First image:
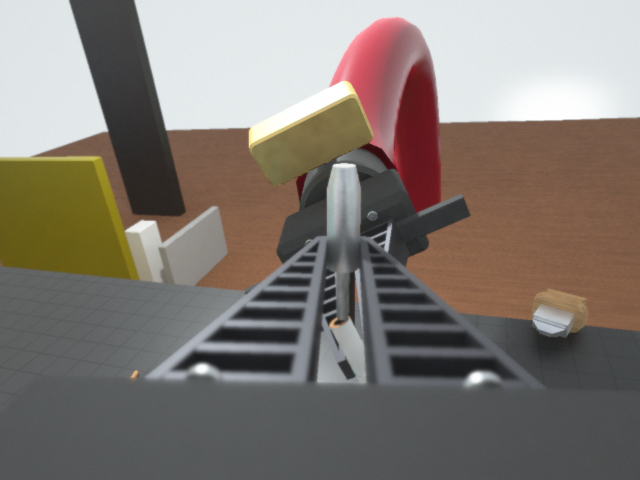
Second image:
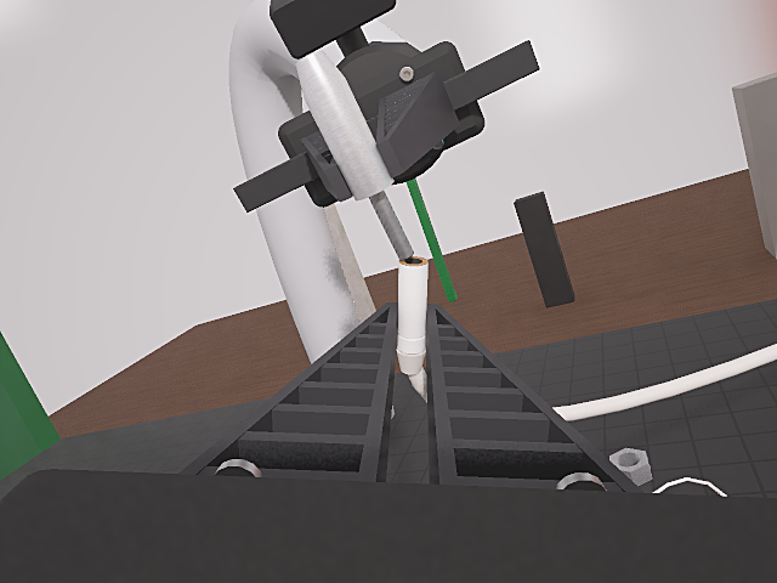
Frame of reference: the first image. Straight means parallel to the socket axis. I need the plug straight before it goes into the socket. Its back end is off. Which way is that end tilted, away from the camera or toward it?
Toward the camera.

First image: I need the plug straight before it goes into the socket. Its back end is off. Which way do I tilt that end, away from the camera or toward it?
Away from the camera.

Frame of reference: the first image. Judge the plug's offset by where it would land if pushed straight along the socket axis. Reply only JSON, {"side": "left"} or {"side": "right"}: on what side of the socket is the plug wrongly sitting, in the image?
{"side": "right"}

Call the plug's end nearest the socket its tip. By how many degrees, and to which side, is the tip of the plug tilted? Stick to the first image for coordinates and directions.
25° to the left

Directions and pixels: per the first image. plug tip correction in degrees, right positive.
25

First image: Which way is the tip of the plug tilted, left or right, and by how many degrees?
Left, 25 degrees
